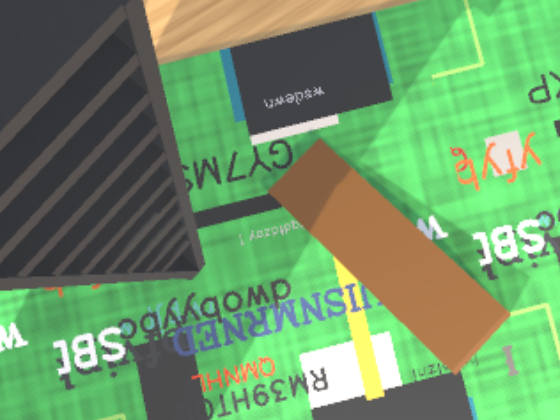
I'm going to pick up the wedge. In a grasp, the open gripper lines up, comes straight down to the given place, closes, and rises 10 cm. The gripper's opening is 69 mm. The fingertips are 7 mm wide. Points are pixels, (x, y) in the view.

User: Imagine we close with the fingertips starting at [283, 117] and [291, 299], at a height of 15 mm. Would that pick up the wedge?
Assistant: No
